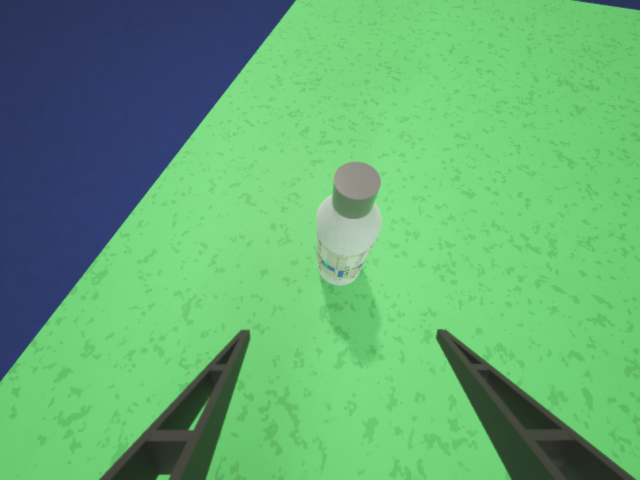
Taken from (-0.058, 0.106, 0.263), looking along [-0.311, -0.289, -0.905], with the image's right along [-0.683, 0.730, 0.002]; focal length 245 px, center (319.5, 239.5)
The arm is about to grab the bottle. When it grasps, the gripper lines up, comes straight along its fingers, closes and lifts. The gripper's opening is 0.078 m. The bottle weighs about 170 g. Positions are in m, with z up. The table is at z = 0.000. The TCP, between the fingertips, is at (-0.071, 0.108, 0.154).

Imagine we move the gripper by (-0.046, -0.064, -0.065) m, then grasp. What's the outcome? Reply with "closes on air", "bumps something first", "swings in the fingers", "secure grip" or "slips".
bumps something first
